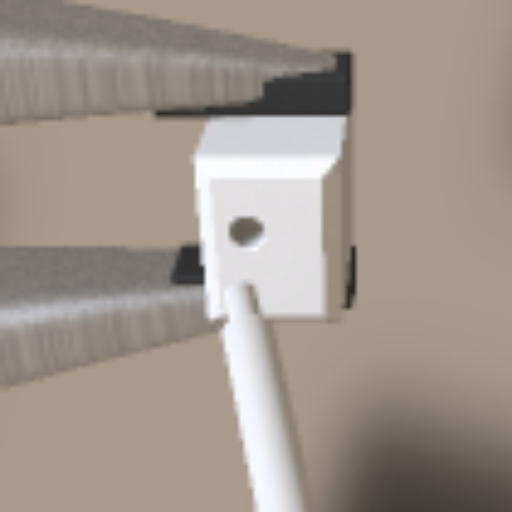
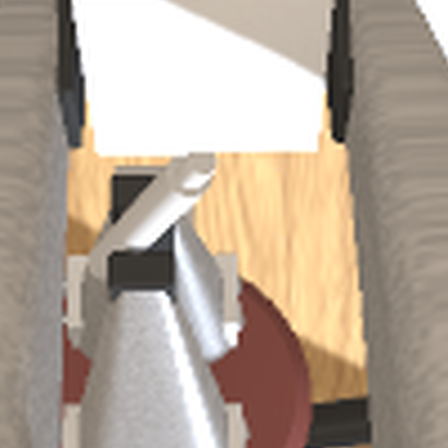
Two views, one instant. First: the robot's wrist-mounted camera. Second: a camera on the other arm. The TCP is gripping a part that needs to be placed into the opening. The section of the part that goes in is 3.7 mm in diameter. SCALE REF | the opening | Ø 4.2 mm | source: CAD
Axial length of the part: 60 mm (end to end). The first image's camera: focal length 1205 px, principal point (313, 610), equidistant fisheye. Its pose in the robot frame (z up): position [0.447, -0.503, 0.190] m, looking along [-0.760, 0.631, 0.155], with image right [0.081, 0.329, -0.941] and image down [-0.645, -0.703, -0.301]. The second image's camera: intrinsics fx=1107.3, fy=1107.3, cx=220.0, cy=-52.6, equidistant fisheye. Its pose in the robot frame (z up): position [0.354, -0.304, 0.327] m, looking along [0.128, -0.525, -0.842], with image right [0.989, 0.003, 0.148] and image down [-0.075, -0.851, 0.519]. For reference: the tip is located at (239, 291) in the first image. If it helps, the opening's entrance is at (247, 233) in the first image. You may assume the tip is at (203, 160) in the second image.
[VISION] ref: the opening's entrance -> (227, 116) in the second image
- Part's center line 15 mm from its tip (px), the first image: (261, 391)
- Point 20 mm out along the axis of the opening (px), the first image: (224, 321)
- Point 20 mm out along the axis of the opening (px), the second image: (227, 206)
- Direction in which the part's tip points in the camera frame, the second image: [0.29, -0.46, -0.84]
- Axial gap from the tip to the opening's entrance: 9.1 mm
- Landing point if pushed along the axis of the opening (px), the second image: (201, 116)
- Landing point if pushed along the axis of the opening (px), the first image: (249, 253)

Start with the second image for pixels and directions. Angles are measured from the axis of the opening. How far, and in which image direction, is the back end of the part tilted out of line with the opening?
17° to the left

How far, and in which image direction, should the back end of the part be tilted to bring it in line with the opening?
17° to the right

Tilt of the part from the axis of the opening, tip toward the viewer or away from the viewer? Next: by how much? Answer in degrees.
15 degrees toward

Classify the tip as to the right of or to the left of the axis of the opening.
Left

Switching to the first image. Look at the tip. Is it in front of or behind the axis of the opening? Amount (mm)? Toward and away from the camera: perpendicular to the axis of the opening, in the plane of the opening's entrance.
2.8 mm behind
